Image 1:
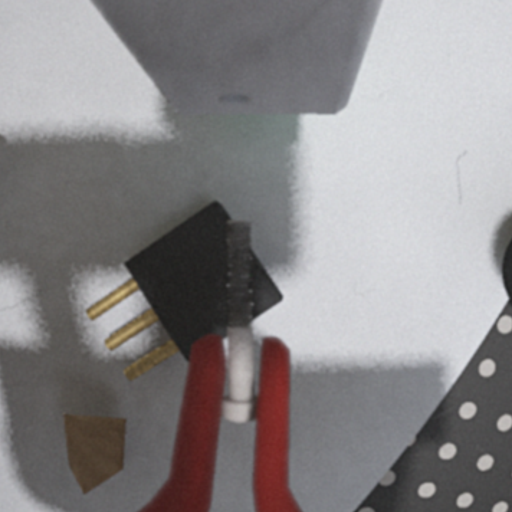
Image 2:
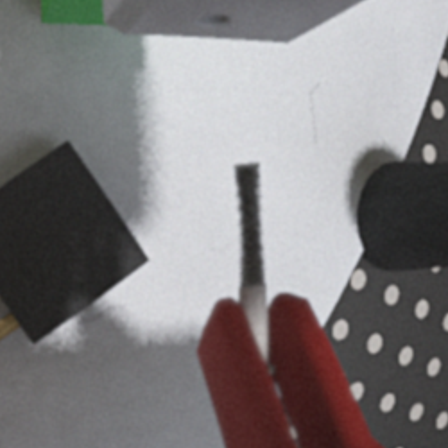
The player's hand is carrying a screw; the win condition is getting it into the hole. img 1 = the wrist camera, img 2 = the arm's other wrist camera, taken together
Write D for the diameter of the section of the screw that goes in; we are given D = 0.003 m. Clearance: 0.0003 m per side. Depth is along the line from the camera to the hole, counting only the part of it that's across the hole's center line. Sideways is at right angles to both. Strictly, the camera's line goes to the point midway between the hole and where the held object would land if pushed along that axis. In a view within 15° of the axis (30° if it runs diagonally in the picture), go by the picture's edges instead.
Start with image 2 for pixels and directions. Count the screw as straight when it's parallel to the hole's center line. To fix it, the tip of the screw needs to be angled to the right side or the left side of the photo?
It needs to be angled to the right side.
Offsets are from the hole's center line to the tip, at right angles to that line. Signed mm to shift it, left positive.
2.3 mm
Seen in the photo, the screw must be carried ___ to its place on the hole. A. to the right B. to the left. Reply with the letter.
B
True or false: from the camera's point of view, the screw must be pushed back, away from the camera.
True
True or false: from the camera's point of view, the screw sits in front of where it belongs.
True
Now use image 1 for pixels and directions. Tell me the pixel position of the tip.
[239, 221]
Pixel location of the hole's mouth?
[235, 99]
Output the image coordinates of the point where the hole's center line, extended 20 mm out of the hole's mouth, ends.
[230, 260]
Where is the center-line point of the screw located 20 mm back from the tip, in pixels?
[242, 395]
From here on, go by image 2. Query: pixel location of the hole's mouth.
[214, 21]
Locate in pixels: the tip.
[246, 164]
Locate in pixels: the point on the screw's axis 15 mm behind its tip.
[253, 315]
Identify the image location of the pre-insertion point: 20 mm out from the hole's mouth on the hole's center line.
[225, 210]
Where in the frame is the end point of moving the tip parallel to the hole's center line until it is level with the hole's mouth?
[235, 14]
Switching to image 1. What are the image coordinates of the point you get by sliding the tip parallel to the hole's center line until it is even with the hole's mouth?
[243, 92]
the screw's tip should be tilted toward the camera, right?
yes
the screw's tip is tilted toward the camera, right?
no
